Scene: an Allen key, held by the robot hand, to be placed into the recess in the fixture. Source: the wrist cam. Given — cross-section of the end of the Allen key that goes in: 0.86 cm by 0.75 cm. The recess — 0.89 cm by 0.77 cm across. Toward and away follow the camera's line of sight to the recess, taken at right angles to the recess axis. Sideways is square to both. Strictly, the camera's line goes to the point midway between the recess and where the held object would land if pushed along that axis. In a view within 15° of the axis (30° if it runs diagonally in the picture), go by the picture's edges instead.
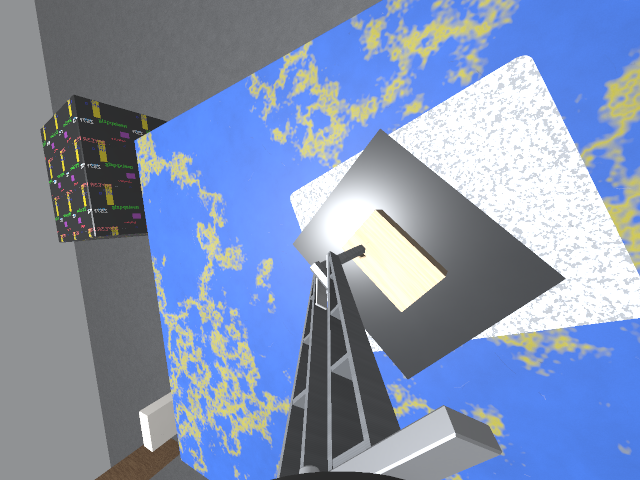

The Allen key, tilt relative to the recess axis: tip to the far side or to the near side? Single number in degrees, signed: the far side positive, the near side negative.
-14

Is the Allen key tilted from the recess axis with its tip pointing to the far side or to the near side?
near side
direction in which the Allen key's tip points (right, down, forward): [0.66, -0.23, 0.71]
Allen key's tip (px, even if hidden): [361, 249]
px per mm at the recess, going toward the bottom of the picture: 1.2

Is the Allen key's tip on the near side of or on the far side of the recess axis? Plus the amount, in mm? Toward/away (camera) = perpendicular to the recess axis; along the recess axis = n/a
near side, 1.4 mm

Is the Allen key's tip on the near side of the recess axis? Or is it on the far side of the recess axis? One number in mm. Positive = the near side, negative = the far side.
1.4
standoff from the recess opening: 1.0 mm

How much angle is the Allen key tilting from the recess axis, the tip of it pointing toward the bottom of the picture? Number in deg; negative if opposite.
-3

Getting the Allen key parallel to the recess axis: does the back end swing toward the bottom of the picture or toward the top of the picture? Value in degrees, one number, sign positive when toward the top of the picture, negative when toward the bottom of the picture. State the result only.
3
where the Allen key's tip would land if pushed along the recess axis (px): [362, 248]
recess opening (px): [361, 252]
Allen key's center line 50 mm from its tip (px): [322, 267]
